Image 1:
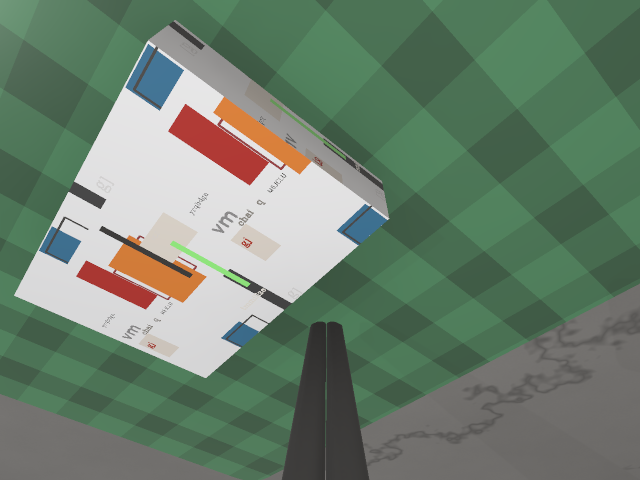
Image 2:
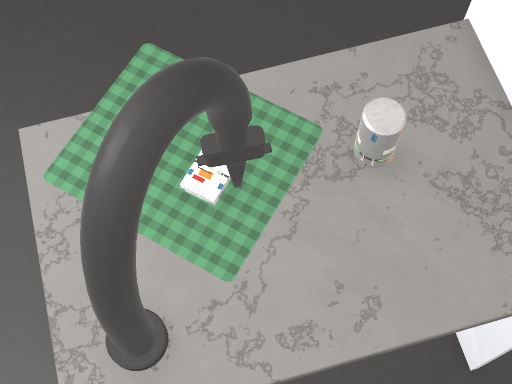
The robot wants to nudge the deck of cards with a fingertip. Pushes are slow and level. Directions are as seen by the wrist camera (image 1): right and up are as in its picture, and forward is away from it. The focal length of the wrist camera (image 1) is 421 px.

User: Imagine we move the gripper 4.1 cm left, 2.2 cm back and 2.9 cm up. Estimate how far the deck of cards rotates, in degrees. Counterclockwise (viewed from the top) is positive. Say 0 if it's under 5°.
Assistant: 0

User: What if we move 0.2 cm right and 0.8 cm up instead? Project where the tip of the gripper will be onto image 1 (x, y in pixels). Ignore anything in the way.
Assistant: (332, 305)

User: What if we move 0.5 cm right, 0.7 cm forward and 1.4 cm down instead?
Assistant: (340, 365)

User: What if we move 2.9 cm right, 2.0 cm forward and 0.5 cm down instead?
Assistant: (404, 332)

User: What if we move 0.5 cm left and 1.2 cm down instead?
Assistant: (310, 365)

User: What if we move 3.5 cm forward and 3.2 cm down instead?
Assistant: (325, 390)

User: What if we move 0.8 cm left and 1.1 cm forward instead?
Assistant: (302, 322)
